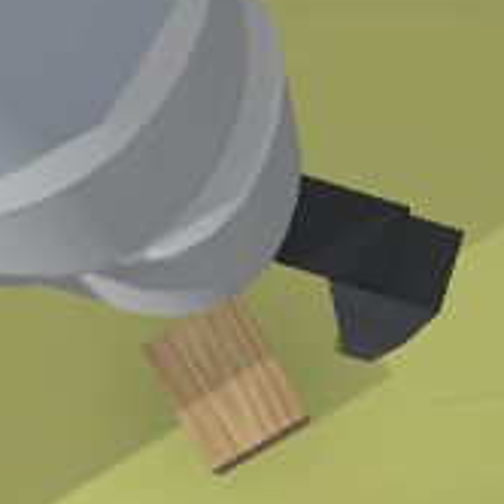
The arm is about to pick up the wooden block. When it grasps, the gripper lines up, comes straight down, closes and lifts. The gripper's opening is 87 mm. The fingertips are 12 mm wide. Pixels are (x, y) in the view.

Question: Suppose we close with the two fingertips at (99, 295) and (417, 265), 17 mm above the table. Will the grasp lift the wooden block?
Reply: No
